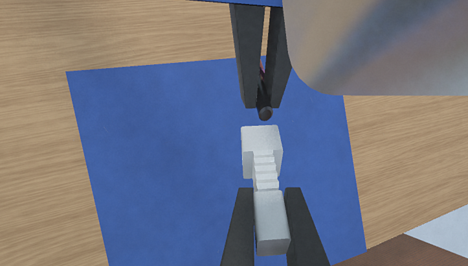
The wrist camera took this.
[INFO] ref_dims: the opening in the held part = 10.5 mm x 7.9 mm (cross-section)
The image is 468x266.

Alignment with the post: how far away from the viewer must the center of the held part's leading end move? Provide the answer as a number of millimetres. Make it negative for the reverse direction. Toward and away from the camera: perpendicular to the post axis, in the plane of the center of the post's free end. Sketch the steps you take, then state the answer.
Leading end at [258, 140], post at [266, 115]
Gap along the axis ≈ 11.3 mm
Pushed straight on, it lands at [254, 123]
Its miss has a component of 5.1 px away from the viewer
Scale that way ≈ 1.36 px/mm
Offset = 5.1 / 1.36 = 3.7 mm
So: -3.7
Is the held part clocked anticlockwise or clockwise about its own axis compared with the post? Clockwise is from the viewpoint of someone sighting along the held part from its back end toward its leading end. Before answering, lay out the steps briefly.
Across its leading end, its midline runs from [241, 141] to [276, 139]
Matched to the post, that would run from [241, 139] to [275, 140]
So it's rolled about 7° anticlockwise
So: Anticlockwise
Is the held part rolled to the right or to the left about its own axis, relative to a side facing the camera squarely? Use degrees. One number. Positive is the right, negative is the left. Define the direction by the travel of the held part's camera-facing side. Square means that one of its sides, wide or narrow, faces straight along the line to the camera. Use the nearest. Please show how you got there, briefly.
Across its leading end, its midline runs from [241, 141] to [276, 139]
Square to the camera, that would run from [241, 142] to [276, 137]
So it's rolled about 7° to the right
So: 7
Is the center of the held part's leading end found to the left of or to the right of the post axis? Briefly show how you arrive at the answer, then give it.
Leading end at [258, 140], post at [266, 115]
Gap along the axis ≈ 11.3 mm
Pushed straight on, it lands at [254, 123]
Its miss has a component of 13.2 px to the left
Scale that way ≈ 1.94 px/mm
Offset = 13.2 / 1.94 = 6.8 mm
So: Left
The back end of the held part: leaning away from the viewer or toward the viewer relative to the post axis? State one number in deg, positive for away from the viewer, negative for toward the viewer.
-4
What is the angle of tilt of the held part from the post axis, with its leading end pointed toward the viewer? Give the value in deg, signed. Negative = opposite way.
-4
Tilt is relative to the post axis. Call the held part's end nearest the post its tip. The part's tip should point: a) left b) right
a
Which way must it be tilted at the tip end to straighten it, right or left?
left
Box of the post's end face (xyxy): [261, 109, 271, 121]
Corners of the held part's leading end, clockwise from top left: [240, 126], [278, 124], [274, 152], [241, 154]
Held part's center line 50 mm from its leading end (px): [272, 242]
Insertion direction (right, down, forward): [-0.17, -0.77, 0.61]
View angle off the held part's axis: 47°
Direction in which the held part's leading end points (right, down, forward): [-0.08, -0.74, 0.66]
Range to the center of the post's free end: 12.2 cm
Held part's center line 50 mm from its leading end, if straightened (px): [283, 243]
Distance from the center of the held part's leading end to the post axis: 7.8 mm
